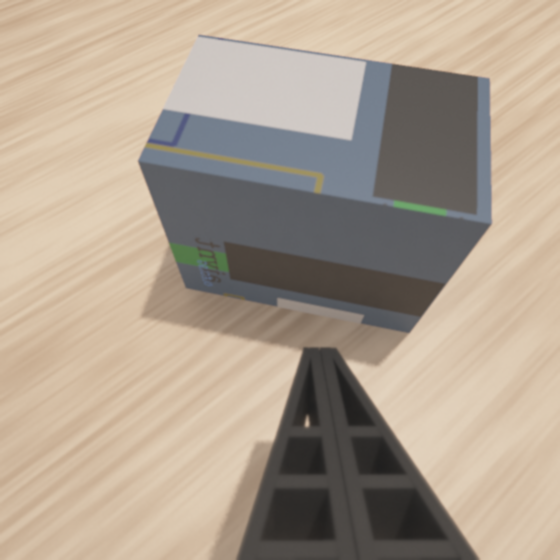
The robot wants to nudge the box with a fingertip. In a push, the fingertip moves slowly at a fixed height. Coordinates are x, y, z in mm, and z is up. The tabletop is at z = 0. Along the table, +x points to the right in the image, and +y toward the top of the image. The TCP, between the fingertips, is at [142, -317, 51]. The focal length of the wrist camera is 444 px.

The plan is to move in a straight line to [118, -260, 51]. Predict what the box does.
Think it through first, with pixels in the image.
The push goes from [318, 375] to [225, 176].
In the image, it goes mostly up.
The center of mass is at [315, 199]. Projected to the push's height, it's at [320, 161].
The push's line passes left of the center of mass.
Pushing up, left of the center of mass, turns it clockwise.
Answer: It slides, and turns clockwise by about 20° (seen from above).

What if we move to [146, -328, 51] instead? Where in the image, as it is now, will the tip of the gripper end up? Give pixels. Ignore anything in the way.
[338, 427]

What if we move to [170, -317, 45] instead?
[432, 382]
